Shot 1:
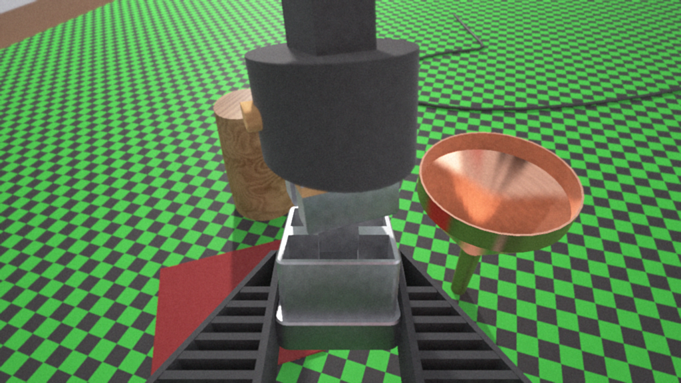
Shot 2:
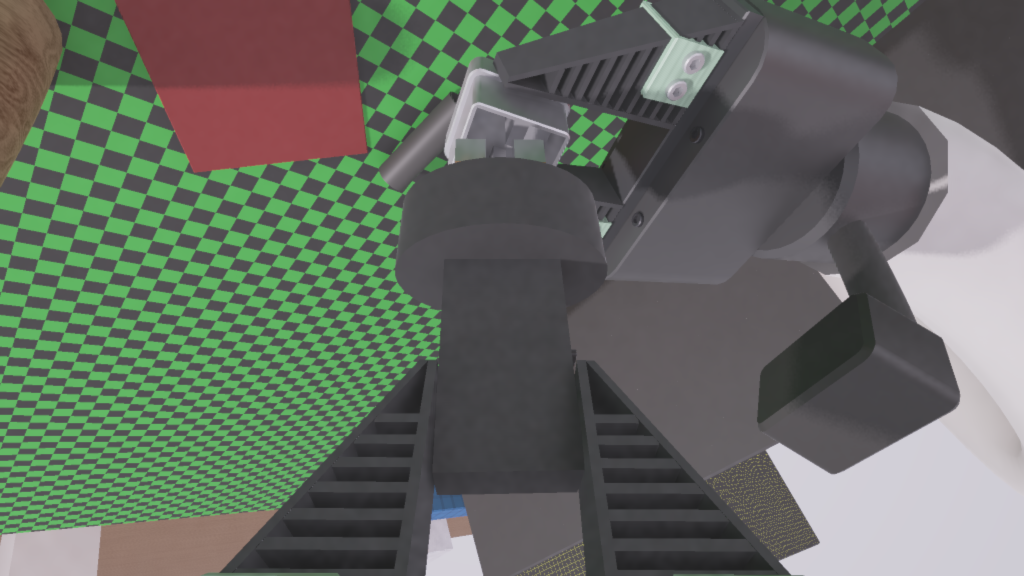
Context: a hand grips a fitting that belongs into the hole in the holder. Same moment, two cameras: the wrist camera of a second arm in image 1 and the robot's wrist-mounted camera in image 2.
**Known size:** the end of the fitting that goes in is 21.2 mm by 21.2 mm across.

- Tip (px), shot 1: (339, 203)
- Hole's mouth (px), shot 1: (338, 230)
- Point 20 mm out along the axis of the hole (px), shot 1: (338, 151)
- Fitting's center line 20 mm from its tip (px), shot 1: (332, 123)
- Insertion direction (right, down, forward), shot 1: [0.00, 0.90, 0.43]
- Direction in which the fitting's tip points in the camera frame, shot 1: [0.07, 0.88, 0.47]
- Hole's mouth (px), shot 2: (505, 161)
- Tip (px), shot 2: (498, 172)
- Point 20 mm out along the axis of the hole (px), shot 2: (506, 207)
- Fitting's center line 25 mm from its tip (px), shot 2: (500, 242)
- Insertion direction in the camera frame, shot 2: [-0.01, -0.73, 0.69]
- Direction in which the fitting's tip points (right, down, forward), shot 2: [-0.03, -0.78, 0.62]
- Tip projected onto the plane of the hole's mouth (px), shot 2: (498, 158)
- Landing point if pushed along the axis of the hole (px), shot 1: (339, 226)

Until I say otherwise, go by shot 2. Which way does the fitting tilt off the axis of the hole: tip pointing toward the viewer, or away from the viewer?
Toward

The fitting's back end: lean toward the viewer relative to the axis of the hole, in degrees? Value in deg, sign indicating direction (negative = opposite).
-5

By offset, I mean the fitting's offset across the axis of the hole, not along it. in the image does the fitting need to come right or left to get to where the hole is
right

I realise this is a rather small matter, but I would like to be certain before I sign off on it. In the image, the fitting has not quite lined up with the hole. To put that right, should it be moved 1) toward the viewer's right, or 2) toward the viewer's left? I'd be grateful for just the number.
1

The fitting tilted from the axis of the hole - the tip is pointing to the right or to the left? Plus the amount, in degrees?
1 degree left

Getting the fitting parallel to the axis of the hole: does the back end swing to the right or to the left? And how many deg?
1 degree left

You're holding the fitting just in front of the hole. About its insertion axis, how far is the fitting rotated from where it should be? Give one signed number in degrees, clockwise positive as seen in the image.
-19°

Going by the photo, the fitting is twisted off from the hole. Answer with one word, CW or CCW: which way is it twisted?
CCW

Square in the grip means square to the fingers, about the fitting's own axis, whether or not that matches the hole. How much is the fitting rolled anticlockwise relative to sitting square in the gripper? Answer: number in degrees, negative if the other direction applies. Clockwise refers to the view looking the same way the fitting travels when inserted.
-2
